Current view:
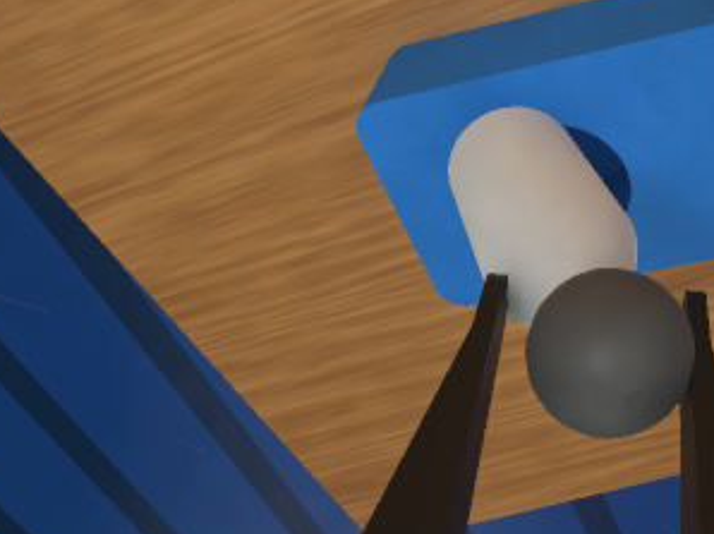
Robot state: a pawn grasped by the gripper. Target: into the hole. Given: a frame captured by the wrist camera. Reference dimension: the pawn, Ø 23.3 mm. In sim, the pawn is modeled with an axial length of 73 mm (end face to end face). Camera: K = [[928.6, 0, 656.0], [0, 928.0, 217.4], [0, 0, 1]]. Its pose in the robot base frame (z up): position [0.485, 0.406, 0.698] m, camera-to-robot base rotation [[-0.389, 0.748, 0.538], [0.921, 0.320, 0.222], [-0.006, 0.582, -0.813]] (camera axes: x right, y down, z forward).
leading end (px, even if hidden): (513, 167)
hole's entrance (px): (556, 189)
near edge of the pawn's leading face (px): (520, 108)
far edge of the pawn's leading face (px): (506, 223)
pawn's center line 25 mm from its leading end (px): (543, 225)
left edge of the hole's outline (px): (482, 174)
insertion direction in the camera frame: [0.01, -0.58, 0.81]
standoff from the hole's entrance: 0.0042 m
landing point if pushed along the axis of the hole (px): (516, 155)
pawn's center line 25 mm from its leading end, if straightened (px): (492, 251)
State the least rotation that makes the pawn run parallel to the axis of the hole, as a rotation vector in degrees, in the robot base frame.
[14, 16, 0]
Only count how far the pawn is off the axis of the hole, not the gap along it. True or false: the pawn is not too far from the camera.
True
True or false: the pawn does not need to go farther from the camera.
False
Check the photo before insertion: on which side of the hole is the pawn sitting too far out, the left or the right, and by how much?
The left, 8.6 mm
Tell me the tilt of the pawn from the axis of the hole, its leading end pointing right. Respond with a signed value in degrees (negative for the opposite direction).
-16
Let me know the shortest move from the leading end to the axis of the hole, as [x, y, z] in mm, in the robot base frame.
[4.3, 9.4, 0.0]
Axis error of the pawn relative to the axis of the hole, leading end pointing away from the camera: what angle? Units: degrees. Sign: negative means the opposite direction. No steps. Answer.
14
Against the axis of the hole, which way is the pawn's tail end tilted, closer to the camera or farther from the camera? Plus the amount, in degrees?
14° closer
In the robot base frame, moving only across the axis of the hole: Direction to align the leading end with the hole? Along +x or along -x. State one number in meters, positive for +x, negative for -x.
0.0043
